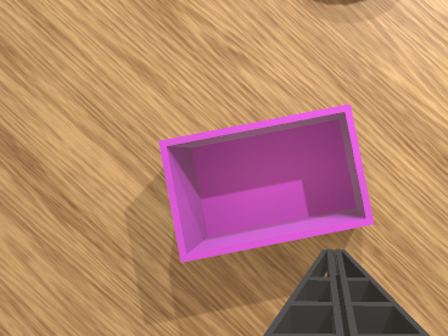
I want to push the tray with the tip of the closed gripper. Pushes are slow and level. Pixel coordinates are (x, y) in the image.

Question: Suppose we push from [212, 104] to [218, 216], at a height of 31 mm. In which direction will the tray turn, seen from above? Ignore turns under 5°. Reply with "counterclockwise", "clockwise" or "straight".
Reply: counterclockwise

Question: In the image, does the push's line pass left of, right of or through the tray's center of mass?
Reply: Left of it

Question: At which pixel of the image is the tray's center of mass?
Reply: [271, 179]

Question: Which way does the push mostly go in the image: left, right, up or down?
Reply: down
